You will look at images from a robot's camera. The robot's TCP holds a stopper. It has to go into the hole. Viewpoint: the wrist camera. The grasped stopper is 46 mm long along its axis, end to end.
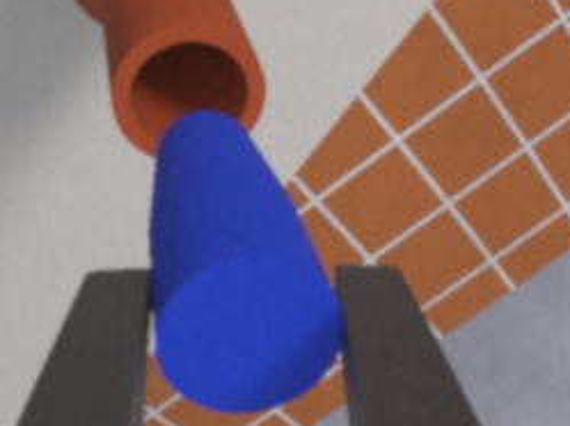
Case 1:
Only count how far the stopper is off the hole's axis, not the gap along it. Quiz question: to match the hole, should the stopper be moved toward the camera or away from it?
Toward it
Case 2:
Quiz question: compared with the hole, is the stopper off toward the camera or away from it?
Away from it
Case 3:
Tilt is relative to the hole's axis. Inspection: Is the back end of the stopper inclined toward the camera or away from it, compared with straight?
The back end is inclined 6° toward the camera.
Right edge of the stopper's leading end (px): [252, 144]
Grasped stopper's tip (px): [204, 156]
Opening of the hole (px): [189, 96]
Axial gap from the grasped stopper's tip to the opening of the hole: 18 mm
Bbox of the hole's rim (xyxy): [129, 41, 248, 148]
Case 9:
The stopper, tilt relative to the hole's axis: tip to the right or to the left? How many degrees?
0 degrees
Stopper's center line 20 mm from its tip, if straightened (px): [226, 234]
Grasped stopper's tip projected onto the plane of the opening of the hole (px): [189, 101]
